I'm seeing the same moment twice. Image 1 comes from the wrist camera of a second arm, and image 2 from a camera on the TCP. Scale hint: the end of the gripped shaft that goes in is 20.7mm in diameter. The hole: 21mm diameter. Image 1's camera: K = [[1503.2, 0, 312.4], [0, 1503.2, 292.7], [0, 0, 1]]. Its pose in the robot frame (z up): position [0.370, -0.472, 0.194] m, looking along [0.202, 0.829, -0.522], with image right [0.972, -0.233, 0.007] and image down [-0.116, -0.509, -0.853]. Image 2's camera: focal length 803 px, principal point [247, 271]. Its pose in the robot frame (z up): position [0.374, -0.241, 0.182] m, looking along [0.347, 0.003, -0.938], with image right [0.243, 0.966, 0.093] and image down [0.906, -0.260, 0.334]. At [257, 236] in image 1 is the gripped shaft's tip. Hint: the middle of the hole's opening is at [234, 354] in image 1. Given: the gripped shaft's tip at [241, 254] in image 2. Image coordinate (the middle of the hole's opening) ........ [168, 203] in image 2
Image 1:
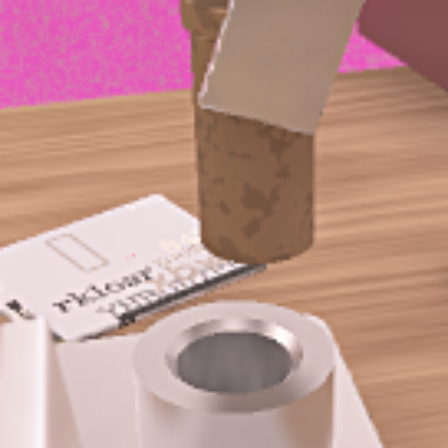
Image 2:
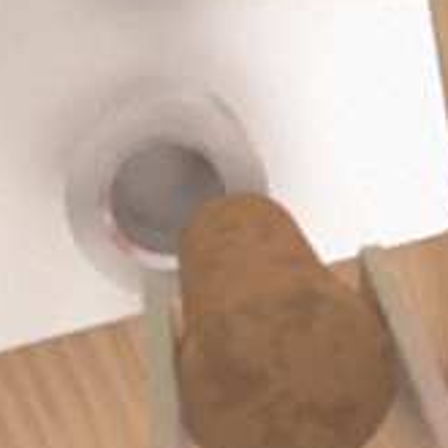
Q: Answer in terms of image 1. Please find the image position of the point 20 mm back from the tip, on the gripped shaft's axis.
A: [254, 134]

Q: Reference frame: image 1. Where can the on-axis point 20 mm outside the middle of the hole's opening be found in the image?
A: [231, 257]

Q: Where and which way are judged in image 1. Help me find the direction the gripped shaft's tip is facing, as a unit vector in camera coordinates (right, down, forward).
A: [0.01, 0.86, 0.51]

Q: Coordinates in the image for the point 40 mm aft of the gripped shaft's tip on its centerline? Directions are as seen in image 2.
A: [279, 362]

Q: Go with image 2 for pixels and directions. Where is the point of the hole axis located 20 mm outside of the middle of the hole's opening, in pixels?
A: [168, 236]

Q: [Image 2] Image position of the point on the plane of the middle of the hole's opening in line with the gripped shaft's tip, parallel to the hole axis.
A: [233, 223]

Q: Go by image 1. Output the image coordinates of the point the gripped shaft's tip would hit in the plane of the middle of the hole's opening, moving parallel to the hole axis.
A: [258, 320]

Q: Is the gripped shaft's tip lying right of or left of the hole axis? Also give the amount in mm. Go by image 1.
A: Right, 5 mm

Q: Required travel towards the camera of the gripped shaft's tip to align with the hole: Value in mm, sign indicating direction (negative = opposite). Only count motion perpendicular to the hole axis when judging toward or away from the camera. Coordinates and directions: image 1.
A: 11

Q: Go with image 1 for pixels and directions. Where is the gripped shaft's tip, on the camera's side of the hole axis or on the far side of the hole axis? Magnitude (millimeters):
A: Far side, 11 mm

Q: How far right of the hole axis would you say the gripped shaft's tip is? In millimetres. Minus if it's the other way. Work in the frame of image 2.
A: 11

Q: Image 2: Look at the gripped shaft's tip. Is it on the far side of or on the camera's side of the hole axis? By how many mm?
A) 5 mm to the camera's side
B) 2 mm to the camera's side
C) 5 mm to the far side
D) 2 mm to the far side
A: C

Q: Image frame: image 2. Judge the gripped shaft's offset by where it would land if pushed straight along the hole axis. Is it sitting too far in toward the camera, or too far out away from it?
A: Too far out away from it
